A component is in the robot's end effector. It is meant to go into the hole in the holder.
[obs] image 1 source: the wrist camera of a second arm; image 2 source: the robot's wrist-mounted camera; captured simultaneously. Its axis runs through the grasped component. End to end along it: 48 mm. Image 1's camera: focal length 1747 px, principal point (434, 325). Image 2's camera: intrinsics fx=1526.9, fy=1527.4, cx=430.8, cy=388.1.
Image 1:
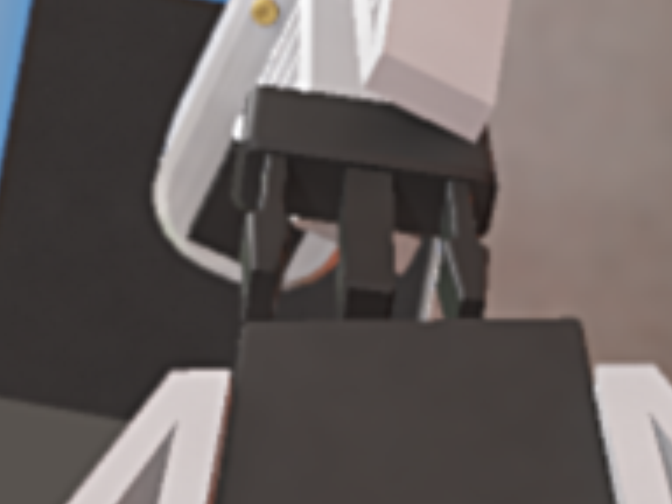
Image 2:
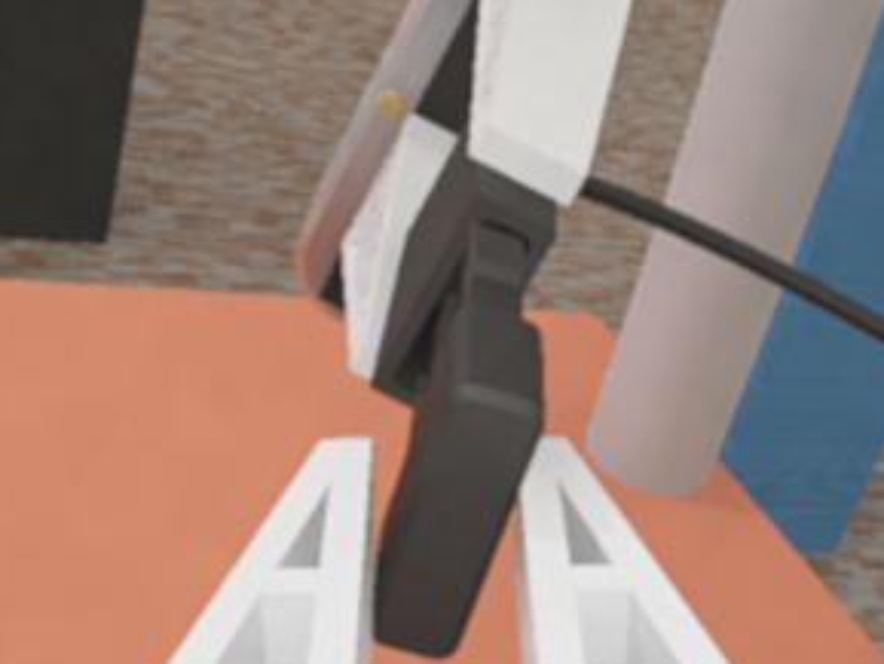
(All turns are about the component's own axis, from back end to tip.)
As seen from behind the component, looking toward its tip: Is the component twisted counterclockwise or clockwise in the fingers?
Clockwise
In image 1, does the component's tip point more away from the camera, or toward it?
Toward
